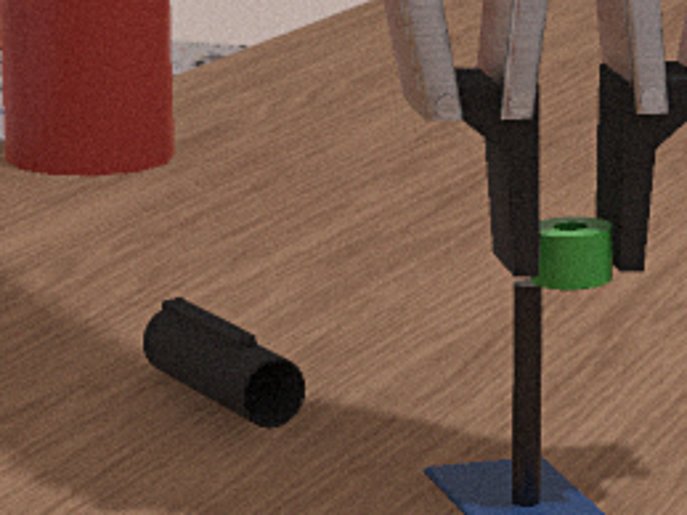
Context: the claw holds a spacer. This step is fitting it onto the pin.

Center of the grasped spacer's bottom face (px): (571, 279)
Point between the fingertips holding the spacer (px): (567, 262)
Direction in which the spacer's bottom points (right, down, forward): [0.03, 0.93, 0.35]
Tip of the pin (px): (528, 282)
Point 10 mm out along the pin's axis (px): (528, 236)
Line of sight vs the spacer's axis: 75 degrees
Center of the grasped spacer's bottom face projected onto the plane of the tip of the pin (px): (571, 286)
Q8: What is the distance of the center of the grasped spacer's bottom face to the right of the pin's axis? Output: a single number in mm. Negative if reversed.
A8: 9.1
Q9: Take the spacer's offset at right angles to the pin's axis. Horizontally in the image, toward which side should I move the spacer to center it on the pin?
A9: The left.
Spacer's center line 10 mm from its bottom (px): (570, 233)
